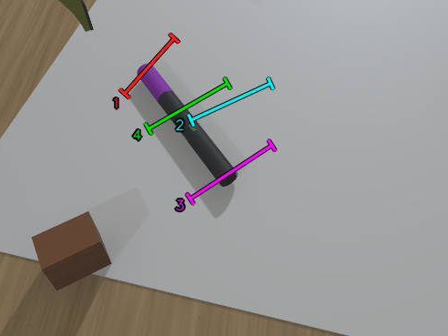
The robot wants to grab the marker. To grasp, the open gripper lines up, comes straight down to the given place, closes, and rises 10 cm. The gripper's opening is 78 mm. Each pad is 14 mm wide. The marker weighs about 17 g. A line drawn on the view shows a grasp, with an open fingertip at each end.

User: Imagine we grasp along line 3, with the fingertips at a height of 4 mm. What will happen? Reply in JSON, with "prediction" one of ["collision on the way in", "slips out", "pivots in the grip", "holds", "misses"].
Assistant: {"prediction": "holds"}
